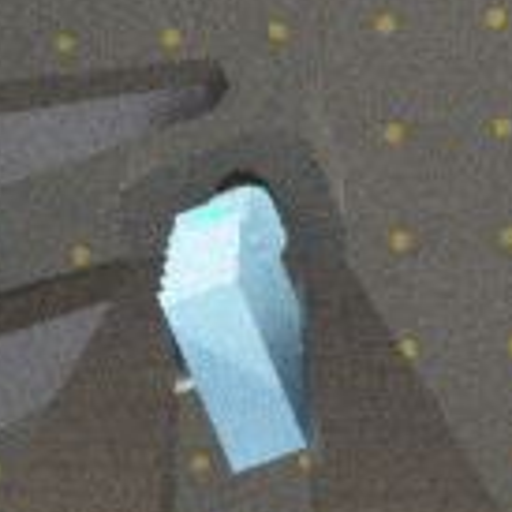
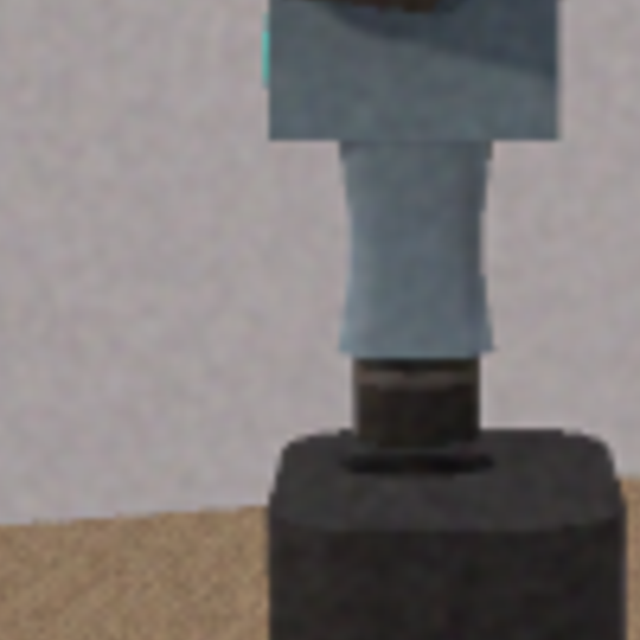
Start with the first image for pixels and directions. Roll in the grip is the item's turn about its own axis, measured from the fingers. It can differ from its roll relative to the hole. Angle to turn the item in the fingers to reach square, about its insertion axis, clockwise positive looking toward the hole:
+21.1°
